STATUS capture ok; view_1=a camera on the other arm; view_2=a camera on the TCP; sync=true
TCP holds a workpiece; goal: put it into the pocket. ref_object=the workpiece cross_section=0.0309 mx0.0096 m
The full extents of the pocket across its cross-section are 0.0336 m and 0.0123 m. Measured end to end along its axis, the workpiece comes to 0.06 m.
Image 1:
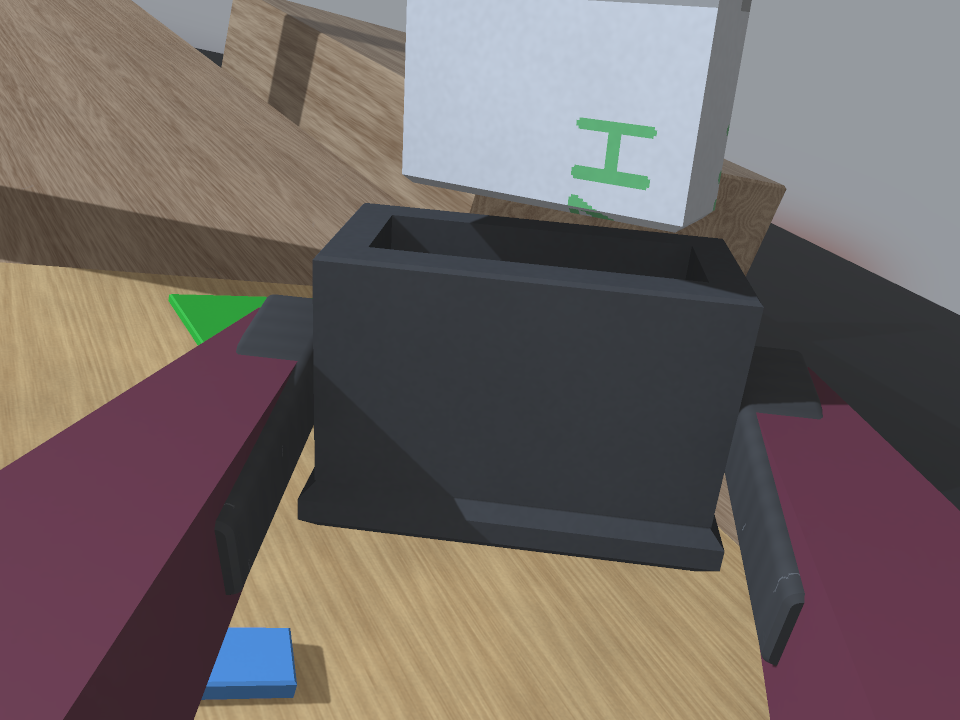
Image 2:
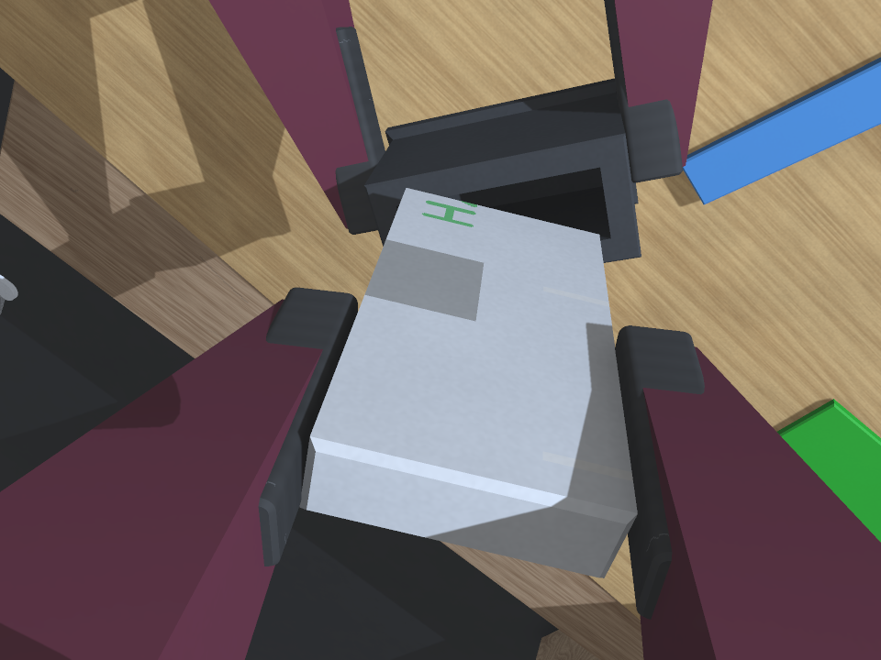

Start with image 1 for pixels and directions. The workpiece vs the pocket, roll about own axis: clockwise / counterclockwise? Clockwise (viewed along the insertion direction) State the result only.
clockwise
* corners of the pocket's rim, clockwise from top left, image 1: (392, 214), (691, 245), (709, 282), (368, 247)
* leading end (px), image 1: (551, 199)

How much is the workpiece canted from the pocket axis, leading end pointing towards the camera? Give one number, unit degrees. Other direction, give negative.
2

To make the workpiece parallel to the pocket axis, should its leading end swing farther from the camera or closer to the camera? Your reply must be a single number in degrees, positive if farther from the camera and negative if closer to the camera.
2
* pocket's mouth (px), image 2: (502, 222)
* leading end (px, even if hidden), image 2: (495, 235)
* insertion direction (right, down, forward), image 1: [-0.08, 0.90, 0.43]
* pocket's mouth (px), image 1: (538, 246)
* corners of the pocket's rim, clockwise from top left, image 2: (396, 206), (600, 167), (611, 238), (415, 271)
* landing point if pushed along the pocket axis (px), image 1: (546, 246)
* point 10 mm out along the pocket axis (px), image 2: (498, 247)
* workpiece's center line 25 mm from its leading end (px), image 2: (485, 319)
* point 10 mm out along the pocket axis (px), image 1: (549, 149)
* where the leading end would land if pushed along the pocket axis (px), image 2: (498, 223)

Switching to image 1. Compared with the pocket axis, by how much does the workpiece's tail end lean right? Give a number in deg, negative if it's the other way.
-1
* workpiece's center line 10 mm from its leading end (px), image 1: (561, 97)

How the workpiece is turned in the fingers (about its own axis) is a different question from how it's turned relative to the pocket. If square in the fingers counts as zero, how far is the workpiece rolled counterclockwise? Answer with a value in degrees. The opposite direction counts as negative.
-8

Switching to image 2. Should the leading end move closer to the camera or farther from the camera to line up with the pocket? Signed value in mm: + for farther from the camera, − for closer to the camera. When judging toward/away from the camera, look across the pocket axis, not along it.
-0.3
